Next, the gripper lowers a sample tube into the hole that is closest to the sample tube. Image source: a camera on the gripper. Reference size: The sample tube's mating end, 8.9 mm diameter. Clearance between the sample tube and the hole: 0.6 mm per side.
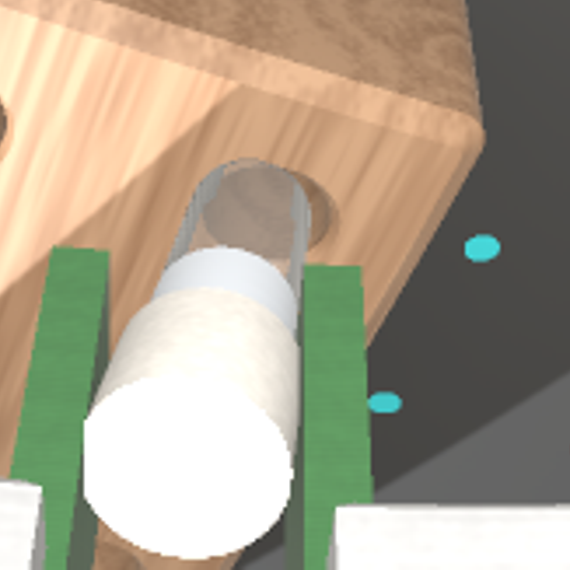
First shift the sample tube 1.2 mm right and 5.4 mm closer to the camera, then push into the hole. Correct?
Not yet. That move goes the wrong way. Swing the sample tube's tail end 4 degrees right and 21 degrees farther from the camera, pivoting on its tip. Shift the sample tube 1.2 mm right and 5.4 mm farther from the camera. Then push it straight in.
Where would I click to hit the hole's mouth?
[266, 221]
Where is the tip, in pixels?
[251, 211]
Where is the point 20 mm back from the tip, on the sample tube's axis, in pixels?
[222, 321]
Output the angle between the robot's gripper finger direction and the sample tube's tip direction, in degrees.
23
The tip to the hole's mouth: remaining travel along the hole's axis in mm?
5.0 mm
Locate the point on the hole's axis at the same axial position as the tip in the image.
[264, 265]
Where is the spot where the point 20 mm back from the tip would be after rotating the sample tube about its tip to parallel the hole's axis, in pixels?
[238, 416]
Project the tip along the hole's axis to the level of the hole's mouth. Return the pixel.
[253, 168]
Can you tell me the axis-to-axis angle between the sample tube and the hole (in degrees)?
22
